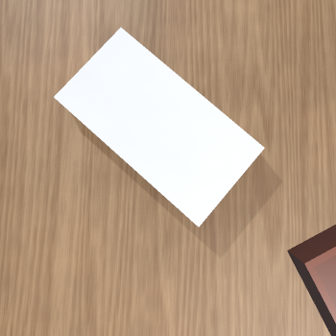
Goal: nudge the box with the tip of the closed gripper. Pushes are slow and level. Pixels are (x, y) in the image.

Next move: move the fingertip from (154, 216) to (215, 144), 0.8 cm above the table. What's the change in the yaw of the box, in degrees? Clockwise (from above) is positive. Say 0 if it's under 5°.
-35
